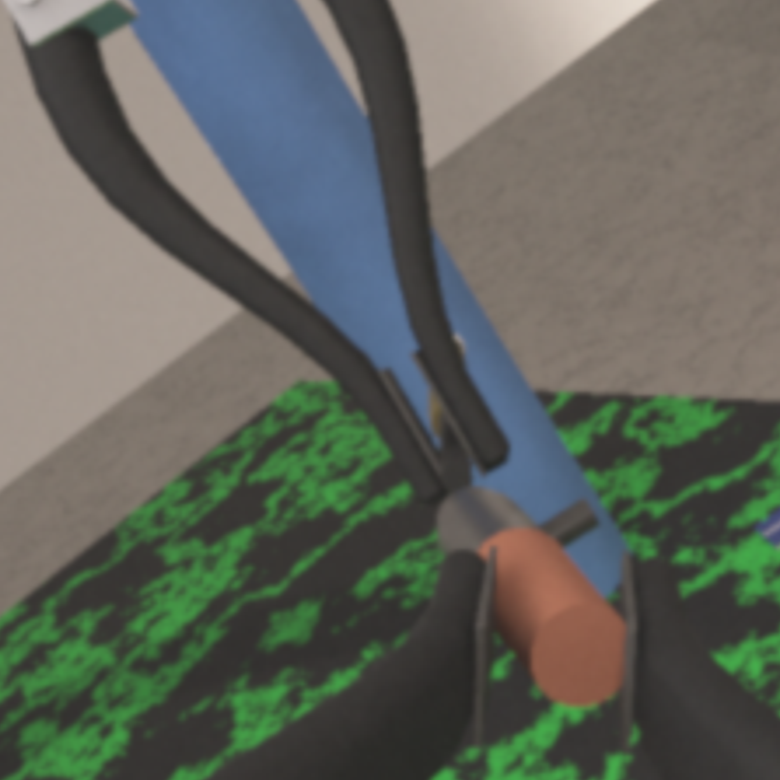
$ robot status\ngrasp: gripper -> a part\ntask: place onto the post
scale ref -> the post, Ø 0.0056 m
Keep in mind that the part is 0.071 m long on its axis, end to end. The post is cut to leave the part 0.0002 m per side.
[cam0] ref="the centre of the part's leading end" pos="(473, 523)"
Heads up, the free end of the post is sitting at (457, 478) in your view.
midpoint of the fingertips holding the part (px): (557, 604)
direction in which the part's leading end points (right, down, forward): [-0.23, -0.13, 0.96]
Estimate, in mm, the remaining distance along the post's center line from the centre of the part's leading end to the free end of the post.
Can't tell exactly when looking along the axis: roughly 18 to 47 mm. A side view would help.
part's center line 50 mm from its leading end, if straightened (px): (485, 625)
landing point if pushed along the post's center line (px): (468, 479)
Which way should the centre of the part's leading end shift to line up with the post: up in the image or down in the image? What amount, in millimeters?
up, 0.2 mm
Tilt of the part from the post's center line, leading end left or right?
left
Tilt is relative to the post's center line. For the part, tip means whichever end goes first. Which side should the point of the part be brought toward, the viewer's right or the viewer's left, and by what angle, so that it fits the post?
The viewer's right, 8°
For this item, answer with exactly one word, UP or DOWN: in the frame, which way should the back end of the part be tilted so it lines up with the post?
DOWN
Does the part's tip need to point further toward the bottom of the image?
No
